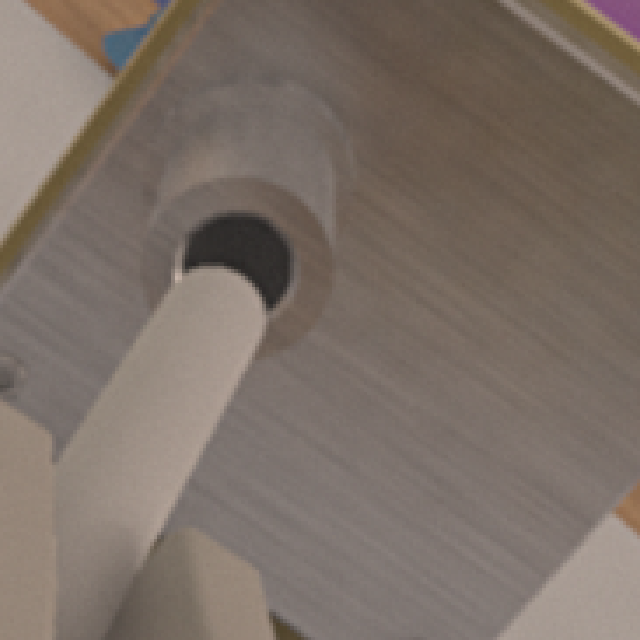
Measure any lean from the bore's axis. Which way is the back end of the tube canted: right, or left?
It's canted left.
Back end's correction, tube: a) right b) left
a
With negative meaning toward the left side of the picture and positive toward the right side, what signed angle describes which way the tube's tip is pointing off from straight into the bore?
+8.8°
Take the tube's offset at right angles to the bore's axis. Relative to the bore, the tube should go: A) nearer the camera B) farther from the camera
A
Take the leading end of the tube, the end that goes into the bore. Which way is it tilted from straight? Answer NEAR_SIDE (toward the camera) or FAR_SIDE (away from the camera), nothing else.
NEAR_SIDE
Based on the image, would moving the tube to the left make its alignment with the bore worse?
Yes
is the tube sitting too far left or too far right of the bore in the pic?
too far left
